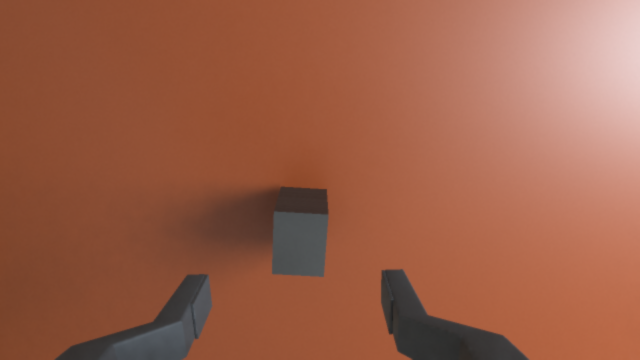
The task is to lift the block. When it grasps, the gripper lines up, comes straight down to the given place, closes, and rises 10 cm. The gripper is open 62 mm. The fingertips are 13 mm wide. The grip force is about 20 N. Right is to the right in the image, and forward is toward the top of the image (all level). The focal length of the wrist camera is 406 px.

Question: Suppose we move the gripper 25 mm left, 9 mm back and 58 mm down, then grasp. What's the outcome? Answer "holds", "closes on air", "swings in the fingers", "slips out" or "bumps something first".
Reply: bumps something first

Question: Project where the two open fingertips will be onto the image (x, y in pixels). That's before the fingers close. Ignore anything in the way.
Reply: (190, 242) and (312, 239)

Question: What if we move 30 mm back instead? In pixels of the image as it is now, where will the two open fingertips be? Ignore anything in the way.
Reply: (216, 358) and (377, 354)

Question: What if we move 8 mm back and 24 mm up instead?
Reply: (193, 354) and (391, 349)

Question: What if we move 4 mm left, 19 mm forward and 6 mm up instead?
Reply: (189, 250) and (373, 245)

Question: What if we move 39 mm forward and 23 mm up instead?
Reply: (179, 212) and (399, 207)

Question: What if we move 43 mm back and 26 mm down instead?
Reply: (232, 341) and (368, 338)
